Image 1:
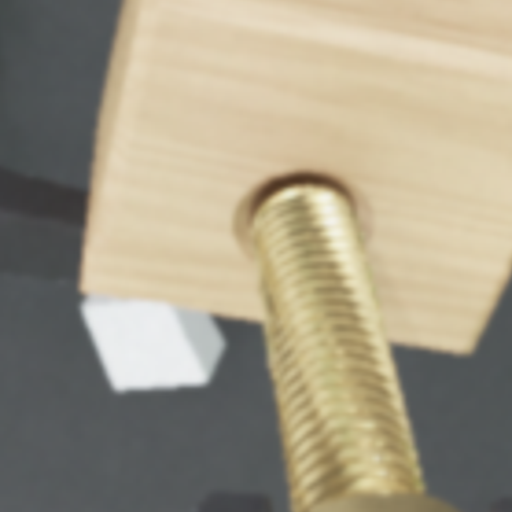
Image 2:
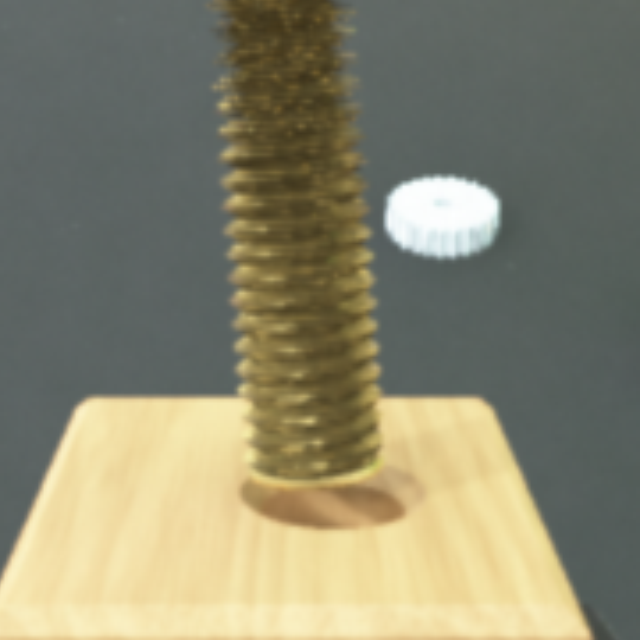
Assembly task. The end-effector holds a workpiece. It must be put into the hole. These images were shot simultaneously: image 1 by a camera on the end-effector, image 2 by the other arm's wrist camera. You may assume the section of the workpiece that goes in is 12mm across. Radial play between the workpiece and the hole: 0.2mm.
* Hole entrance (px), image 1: (303, 225)
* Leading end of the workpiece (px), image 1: (304, 227)
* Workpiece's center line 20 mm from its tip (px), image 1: (329, 352)
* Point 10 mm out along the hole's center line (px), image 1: (306, 288)
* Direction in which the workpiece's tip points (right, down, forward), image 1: [-0.16, -0.67, 0.73]
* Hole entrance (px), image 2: (333, 491)
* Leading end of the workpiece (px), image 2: (315, 470)
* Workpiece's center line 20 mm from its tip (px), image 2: (298, 233)
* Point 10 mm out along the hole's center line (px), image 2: (334, 379)
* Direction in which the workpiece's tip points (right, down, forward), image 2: [0.08, 0.97, 0.25]
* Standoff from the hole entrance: 2.1 mm
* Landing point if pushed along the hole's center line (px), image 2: (315, 492)
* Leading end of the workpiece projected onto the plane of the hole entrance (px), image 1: (303, 215)
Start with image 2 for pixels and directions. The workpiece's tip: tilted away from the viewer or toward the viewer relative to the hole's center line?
Toward
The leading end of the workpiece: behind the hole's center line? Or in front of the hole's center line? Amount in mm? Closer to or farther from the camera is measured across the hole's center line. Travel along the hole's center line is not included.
In front, 0.4 mm
